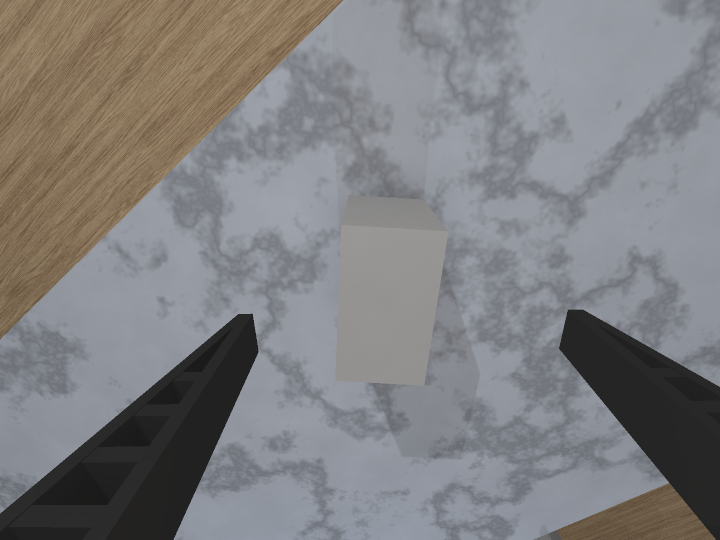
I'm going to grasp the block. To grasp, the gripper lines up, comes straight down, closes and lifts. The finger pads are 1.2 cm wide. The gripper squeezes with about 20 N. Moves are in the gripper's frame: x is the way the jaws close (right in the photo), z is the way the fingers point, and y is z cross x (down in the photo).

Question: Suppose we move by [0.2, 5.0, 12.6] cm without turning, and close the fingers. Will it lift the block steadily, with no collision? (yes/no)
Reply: yes
